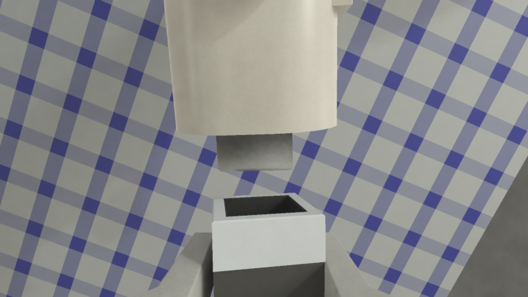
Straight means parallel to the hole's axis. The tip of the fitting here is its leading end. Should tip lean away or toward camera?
toward
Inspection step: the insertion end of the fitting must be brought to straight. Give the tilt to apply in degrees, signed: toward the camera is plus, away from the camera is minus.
8°
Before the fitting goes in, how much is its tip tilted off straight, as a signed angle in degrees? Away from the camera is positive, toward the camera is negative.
+8°
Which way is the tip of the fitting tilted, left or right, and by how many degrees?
Right, 2 degrees
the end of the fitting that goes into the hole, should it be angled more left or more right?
left
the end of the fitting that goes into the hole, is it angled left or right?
right
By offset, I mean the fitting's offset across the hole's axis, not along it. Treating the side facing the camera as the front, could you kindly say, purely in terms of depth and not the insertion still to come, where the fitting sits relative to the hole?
Behind it
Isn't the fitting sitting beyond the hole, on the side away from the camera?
Yes
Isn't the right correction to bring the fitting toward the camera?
Yes
